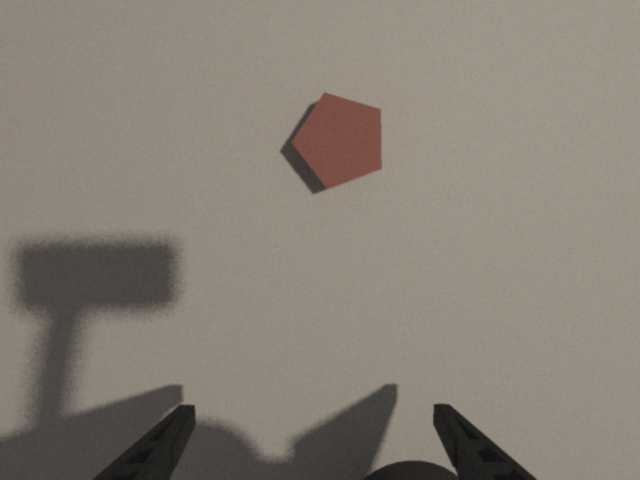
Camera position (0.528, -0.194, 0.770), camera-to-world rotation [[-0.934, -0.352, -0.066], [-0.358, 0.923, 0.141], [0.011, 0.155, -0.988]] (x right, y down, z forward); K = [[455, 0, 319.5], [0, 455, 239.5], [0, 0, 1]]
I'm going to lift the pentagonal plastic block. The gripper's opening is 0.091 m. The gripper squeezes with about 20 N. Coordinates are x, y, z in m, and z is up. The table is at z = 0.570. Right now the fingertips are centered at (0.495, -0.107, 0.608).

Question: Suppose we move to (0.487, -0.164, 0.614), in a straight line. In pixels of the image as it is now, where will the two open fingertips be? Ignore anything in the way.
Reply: (264, 292) and (520, 292)

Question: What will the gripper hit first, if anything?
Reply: Nothing
